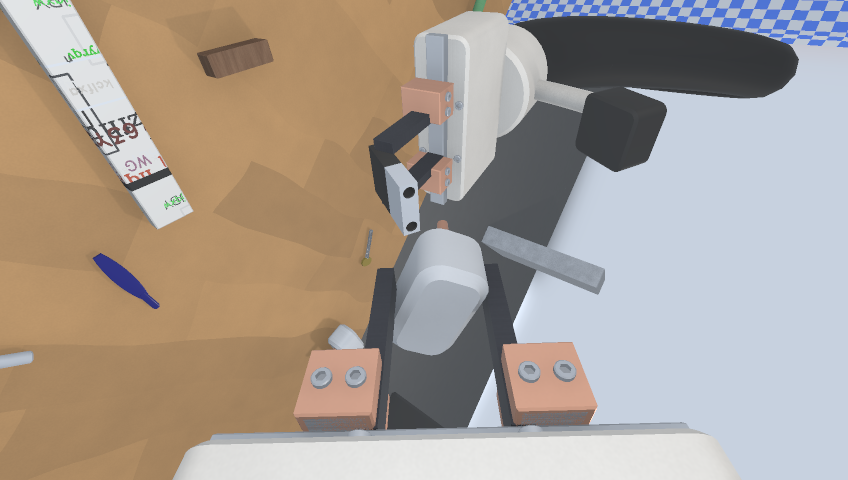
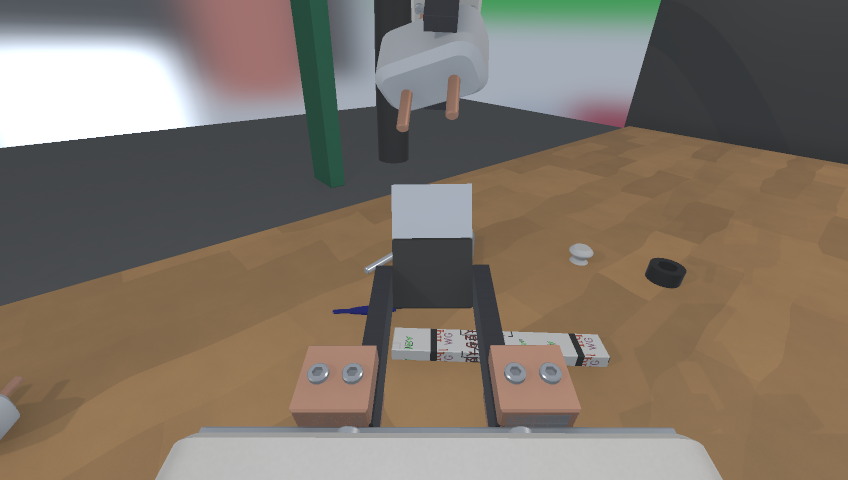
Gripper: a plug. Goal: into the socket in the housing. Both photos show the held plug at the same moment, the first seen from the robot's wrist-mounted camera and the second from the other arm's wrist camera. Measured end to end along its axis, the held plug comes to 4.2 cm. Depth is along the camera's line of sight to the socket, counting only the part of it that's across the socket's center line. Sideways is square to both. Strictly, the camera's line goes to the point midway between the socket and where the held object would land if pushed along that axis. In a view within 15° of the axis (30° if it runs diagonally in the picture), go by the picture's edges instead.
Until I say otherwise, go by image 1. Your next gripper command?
Swing the plug's tail end 20° right and 15° away from the camera, pivoting on its leading end. Roll it 24° counterclockwise, as seen from its tail end. Move the plug 2 mm towards the camera. Then guide it straight in.
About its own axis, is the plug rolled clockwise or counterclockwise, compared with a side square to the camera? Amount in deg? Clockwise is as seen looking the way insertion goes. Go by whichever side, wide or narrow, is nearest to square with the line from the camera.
clockwise, 23°
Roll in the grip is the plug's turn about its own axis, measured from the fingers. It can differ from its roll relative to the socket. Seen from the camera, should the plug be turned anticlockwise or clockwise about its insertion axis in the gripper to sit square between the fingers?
Anticlockwise
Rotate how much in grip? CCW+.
+24°
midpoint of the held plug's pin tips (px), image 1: x=433, y=241
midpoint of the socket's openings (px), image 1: x=410, y=210
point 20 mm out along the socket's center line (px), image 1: x=429, y=236
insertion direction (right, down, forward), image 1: [-0.42, -0.60, 0.69]
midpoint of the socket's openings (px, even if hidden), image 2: x=431, y=185
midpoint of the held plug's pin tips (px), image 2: x=426, y=122
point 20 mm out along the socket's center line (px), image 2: x=430, y=128
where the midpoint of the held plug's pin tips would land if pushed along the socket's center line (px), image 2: x=426, y=185
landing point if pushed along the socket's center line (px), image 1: x=412, y=212
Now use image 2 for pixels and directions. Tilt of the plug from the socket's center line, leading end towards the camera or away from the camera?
towards
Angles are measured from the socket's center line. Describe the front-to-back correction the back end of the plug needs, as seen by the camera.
Leaning toward the camera
